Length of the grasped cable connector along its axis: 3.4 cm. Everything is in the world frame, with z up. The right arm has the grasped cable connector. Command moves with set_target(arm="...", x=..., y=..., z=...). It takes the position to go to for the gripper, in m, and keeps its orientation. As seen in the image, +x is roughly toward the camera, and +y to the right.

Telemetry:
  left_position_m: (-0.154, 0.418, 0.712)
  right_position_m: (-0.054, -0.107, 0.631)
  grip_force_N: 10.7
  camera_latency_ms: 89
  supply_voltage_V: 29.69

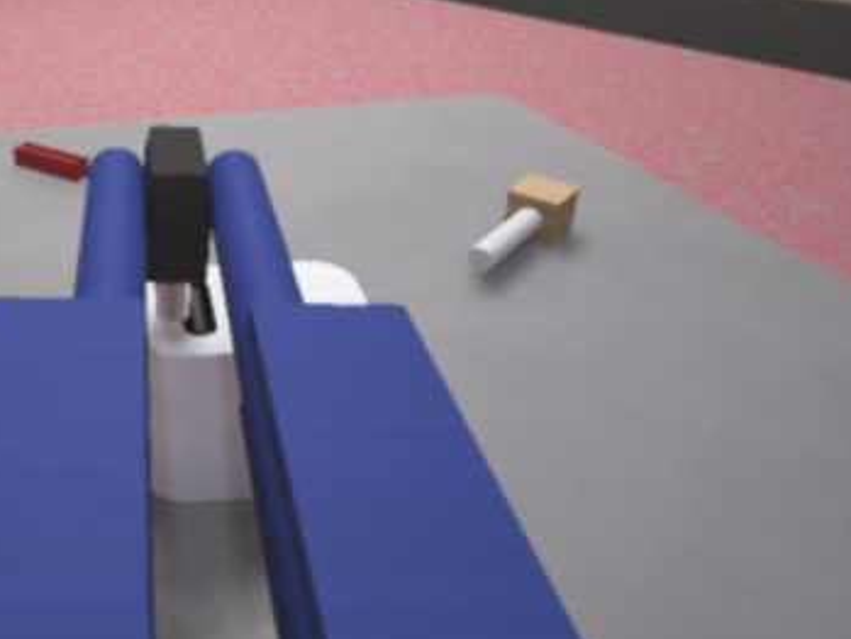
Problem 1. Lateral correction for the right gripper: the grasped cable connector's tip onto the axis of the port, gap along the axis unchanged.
set_target(arm="right", x=-0.061, y=-0.101, z=0.631)

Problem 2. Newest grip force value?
10.7 N
